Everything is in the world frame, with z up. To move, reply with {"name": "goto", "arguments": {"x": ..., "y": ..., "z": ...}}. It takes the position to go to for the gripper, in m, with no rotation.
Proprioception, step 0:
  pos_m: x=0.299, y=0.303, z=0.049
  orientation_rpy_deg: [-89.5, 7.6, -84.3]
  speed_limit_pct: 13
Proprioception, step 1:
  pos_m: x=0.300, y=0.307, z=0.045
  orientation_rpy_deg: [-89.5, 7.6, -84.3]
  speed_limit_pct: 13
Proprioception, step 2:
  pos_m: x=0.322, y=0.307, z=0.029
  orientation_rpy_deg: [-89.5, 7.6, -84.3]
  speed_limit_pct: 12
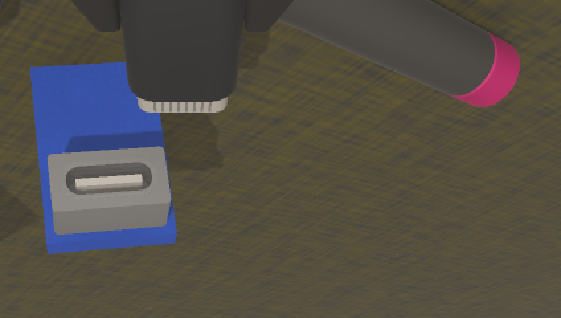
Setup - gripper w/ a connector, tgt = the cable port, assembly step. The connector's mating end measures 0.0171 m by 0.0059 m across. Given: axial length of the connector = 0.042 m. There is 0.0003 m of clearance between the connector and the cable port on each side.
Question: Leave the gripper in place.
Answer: {"name": "goto", "arguments": {"x": 0.322, "y": 0.307, "z": 0.029}}
